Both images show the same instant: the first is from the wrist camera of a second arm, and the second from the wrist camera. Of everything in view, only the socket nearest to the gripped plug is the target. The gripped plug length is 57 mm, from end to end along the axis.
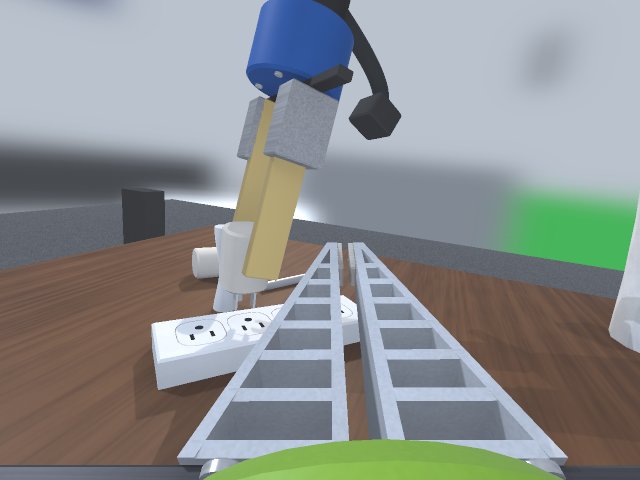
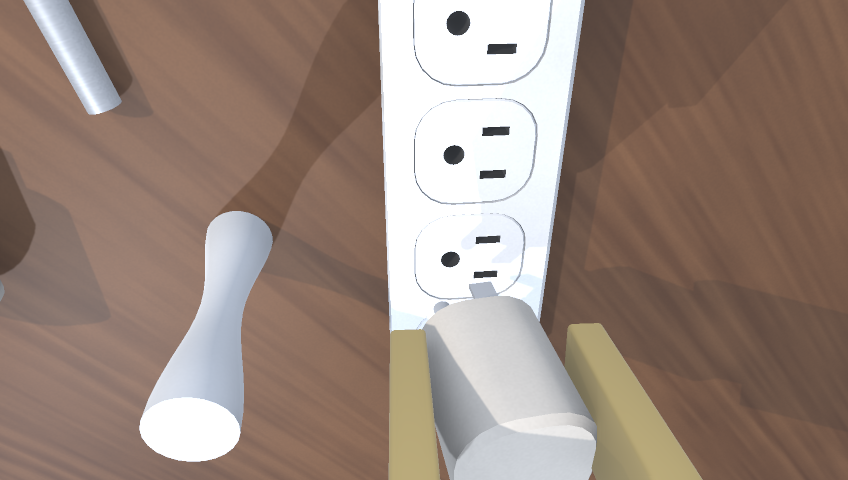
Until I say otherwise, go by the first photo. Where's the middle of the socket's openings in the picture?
(250, 323)
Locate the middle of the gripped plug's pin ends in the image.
(241, 304)
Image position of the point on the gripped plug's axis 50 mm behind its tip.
(247, 238)
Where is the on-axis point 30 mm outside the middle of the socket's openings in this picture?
(252, 284)
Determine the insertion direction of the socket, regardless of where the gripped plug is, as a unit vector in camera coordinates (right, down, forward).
[-0.09, 0.97, 0.22]
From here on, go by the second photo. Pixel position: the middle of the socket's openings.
(469, 258)
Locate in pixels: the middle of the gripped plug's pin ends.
(461, 304)
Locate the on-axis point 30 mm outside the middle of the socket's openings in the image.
(489, 324)
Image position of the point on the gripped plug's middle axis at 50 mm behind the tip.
(518, 445)
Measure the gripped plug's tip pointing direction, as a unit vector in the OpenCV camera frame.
[-0.20, -0.53, 0.82]
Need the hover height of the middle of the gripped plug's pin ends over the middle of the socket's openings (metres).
0.014 m
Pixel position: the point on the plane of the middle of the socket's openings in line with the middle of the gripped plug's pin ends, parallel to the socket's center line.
(454, 275)
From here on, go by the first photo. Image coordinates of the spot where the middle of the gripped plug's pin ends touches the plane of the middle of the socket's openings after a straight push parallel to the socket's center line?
(240, 321)
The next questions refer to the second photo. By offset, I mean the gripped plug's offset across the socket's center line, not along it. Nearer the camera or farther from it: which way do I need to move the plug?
Nearer the camera.
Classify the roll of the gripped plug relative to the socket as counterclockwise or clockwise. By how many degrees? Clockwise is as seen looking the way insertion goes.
0 degrees
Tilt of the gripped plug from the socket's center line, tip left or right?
Left
